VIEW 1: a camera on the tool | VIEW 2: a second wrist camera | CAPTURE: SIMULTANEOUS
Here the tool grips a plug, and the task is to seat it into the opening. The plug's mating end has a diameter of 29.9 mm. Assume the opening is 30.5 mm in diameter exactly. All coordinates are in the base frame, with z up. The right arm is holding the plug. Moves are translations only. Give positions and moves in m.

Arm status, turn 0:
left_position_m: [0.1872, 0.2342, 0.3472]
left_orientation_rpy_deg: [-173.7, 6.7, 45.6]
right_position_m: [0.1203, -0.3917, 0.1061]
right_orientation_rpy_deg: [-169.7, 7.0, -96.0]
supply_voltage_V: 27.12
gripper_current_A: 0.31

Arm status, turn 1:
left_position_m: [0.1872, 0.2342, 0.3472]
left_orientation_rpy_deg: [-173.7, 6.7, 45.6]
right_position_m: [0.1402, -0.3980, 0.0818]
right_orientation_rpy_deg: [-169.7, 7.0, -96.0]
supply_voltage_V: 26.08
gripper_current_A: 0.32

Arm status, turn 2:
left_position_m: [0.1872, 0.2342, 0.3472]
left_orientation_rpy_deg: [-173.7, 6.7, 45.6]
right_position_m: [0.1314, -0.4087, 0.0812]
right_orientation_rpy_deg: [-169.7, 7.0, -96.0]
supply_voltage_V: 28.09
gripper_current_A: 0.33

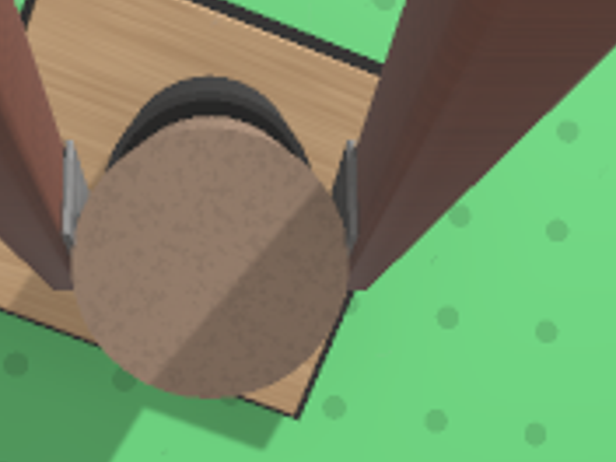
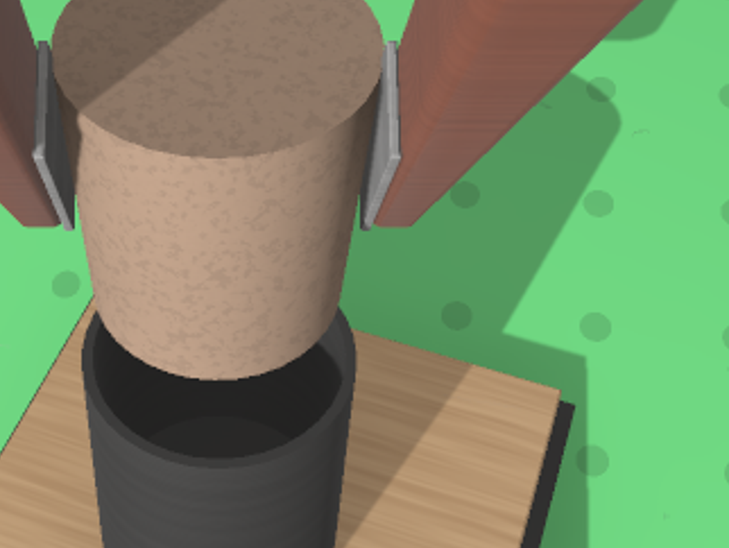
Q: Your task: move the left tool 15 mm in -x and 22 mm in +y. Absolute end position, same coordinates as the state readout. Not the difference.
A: [0.1722, 0.2562, 0.3472]
